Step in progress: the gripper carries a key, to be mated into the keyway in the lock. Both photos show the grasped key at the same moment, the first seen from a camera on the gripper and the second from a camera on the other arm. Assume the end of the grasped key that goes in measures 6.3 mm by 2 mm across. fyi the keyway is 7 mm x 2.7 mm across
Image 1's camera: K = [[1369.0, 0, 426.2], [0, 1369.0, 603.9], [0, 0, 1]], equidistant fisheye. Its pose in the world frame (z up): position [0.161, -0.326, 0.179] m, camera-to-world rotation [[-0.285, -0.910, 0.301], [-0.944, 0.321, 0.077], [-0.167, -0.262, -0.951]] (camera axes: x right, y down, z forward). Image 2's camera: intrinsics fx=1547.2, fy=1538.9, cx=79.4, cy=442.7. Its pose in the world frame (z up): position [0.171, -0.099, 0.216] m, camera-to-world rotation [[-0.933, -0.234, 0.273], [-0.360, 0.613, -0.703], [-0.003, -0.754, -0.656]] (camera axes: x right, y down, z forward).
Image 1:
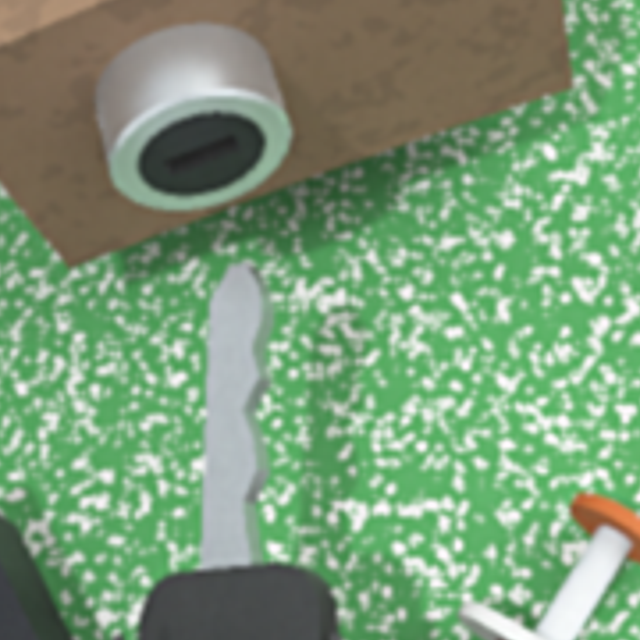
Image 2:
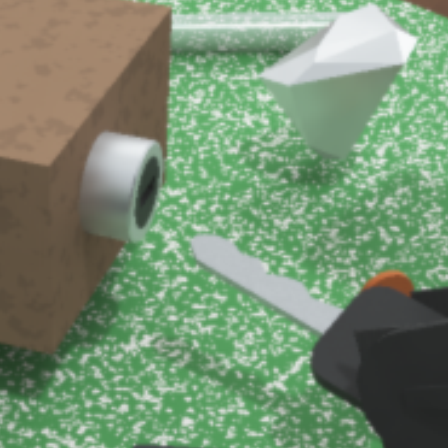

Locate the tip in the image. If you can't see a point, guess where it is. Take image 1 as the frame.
(244, 267)
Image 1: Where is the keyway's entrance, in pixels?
(201, 155)
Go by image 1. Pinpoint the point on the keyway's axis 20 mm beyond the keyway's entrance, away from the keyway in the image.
(250, 331)
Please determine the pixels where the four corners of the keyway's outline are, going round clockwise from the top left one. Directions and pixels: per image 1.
(162, 161), (232, 133), (241, 149), (171, 176)
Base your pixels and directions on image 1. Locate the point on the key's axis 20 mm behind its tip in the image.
(237, 473)
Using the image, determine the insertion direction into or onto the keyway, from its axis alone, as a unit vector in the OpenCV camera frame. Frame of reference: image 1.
[-0.28, -0.91, 0.30]
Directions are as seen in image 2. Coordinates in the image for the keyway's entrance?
(147, 192)
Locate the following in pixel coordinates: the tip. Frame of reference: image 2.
(193, 241)
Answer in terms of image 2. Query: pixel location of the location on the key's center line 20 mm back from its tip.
(291, 298)
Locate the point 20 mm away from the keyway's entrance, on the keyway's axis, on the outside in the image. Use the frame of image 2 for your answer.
(263, 215)
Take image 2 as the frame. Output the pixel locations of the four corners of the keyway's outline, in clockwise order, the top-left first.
(154, 175), (153, 189), (140, 209), (140, 196)
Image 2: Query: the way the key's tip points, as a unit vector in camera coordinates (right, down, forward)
[-0.77, -0.52, 0.38]
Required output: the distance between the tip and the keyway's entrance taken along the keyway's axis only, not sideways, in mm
9
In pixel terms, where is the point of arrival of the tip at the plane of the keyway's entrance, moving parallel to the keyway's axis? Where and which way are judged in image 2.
(145, 231)
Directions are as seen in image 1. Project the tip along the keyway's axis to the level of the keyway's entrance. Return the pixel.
(224, 197)
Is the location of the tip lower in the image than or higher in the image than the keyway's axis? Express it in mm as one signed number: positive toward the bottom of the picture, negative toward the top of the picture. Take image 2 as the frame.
+6
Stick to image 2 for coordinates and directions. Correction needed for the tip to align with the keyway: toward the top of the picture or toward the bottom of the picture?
Up
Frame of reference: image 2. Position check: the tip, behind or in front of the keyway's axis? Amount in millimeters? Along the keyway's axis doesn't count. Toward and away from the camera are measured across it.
4 mm behind
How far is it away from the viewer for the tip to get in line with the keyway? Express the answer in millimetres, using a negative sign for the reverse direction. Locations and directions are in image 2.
-4
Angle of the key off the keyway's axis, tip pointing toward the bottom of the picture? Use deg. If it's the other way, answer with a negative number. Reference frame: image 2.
-17
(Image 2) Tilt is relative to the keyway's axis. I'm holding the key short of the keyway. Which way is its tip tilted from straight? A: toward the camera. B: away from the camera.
B
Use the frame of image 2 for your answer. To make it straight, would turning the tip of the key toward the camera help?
Yes
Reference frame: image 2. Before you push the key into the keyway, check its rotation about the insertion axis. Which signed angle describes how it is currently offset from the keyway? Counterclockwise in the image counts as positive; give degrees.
+21°
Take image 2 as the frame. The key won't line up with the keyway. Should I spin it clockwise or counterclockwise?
Spin it 21° clockwise.
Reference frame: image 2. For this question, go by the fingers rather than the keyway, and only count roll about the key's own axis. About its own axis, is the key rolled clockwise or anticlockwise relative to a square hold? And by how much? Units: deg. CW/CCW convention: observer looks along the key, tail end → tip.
30 degrees anticlockwise
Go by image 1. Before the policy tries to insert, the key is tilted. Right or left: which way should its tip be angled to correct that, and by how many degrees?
Left, 16 degrees
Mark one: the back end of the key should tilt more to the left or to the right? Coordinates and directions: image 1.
right
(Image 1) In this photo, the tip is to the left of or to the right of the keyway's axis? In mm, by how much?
1 mm right
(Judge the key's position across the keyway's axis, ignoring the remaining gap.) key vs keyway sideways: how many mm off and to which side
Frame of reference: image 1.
1 mm, right
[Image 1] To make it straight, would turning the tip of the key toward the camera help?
No
